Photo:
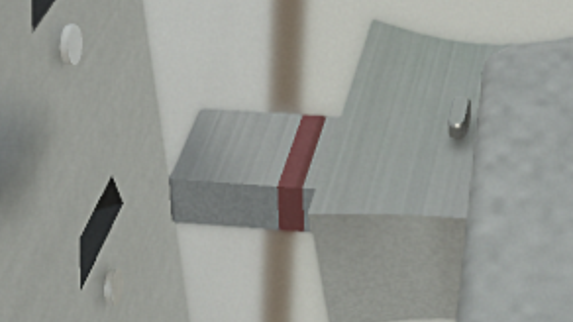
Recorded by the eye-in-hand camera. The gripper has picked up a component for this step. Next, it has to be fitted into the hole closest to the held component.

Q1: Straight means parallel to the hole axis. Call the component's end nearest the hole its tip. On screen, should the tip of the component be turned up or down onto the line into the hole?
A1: down
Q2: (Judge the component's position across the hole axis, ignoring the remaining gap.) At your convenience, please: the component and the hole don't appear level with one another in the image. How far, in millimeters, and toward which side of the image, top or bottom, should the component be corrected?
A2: Toward the bottom, 3.7 mm
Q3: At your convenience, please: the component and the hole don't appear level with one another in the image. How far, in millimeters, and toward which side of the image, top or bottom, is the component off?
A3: Toward the top, 3.7 mm
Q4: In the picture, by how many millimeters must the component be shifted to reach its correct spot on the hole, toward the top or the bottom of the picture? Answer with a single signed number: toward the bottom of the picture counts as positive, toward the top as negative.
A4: +3.7 mm
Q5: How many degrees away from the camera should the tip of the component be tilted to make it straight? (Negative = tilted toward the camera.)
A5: -4°
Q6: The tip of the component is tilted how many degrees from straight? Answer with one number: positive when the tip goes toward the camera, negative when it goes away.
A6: -4°
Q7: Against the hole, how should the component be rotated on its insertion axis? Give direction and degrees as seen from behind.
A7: Clockwise 10°
